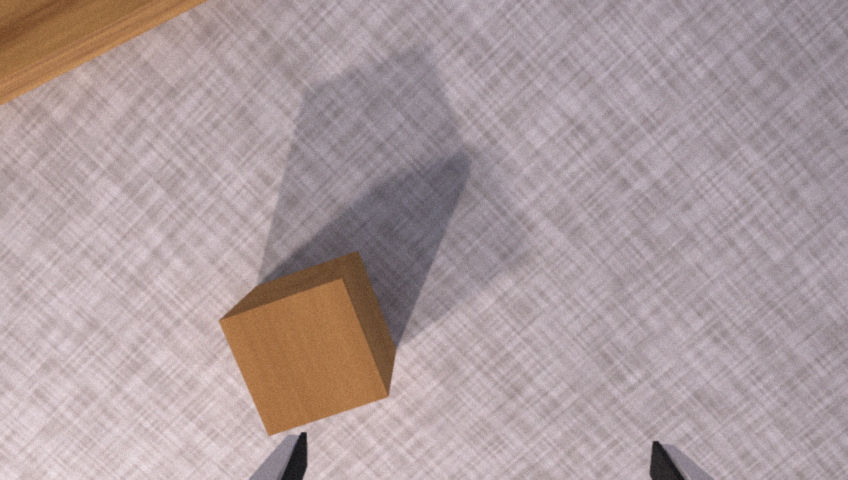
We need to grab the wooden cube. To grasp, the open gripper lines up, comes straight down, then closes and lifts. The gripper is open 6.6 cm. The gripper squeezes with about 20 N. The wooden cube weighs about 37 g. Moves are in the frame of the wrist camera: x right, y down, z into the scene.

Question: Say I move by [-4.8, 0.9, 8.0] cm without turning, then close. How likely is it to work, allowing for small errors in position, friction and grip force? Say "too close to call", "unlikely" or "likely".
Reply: unlikely

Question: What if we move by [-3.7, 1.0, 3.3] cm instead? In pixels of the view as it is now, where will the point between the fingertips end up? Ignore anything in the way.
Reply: [317, 448]

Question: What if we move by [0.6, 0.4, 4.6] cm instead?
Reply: [486, 408]
